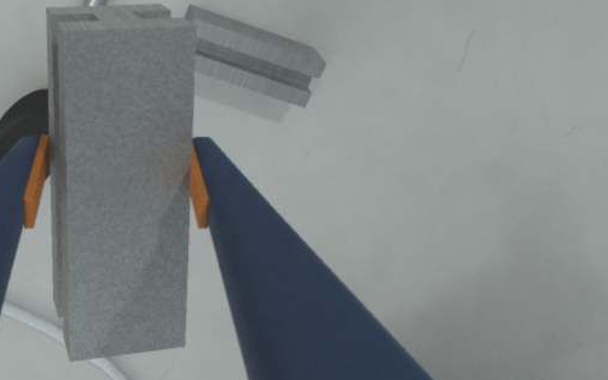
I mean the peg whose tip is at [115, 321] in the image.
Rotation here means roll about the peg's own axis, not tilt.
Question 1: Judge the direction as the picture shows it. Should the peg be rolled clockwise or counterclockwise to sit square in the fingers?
Clockwise
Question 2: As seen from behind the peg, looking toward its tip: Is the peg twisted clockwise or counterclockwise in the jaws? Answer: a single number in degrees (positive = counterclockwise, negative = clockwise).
12
